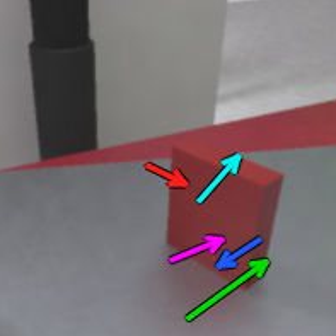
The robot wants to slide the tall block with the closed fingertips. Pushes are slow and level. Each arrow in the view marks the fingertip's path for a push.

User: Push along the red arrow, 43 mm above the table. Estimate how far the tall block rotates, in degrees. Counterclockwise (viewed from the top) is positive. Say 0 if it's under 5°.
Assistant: 0
